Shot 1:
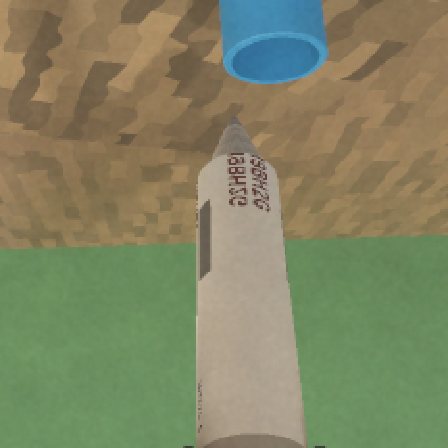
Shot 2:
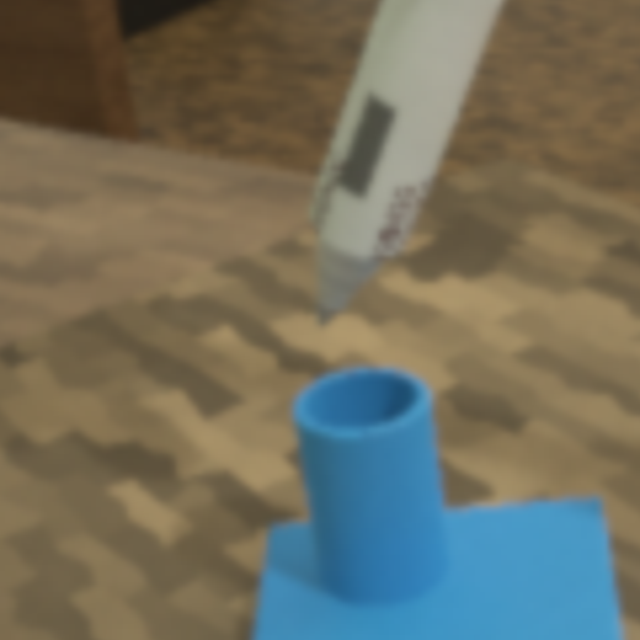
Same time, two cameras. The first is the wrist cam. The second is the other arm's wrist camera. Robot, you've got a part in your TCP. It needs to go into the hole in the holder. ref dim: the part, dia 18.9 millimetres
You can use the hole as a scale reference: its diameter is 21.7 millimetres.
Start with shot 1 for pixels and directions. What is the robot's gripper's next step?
Tilt the part's rear end 27° away from the camera, pivoting on its leading end. Shift the part 12 mm right and 13 mm toward the camera. Then guide it straight in.
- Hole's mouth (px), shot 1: (275, 60)
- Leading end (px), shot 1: (234, 118)
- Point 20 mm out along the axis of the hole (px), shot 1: (282, 135)
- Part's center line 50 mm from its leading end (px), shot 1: (241, 267)
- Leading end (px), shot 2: (322, 323)
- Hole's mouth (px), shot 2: (361, 399)
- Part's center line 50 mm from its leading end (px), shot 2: (400, 113)
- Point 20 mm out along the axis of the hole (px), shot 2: (347, 303)
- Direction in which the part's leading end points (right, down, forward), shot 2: [-0.31, 0.74, 0.60]
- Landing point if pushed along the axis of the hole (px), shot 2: (328, 362)
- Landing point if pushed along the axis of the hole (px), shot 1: (232, 89)

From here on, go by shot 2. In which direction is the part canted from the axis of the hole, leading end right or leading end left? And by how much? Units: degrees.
Left, 22°

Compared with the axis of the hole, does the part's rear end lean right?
Yes

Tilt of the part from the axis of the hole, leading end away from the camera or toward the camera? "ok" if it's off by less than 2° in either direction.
Away

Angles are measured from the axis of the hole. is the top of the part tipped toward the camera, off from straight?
yes
